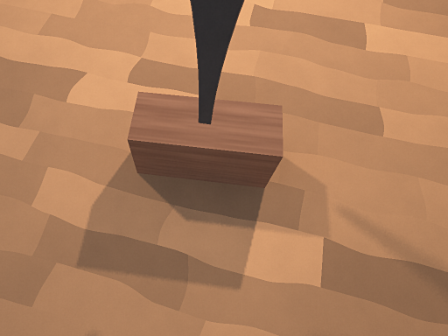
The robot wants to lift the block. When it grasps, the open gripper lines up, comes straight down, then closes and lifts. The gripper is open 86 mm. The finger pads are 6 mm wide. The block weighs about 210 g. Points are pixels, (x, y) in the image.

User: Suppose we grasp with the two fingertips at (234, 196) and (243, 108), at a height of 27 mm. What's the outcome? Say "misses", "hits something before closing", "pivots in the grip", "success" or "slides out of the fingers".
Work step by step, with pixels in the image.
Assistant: Way in: clear.
The fingers overlap it by 39 mm from their tips.
Width at the pads: 44 mm
Once gripped, the pads press on it head-on.
Weight: about 210 g
Center of mass: (204, 141), 31 mm horizontally from the middle of where it's gripped
The pads can hold that.
Answer: success
